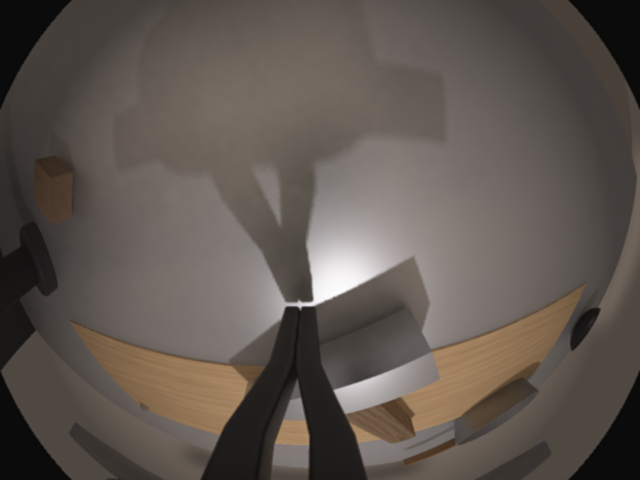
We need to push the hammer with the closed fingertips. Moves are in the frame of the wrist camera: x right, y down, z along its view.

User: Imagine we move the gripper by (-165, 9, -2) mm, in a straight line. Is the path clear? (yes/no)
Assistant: yes

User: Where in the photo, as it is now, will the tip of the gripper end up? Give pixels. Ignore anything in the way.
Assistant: (89, 297)

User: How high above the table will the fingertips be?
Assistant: 12 mm

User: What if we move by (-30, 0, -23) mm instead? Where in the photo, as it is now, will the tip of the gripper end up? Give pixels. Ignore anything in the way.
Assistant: (217, 333)

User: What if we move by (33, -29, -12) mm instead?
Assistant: (385, 254)

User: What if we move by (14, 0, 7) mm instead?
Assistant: (331, 312)
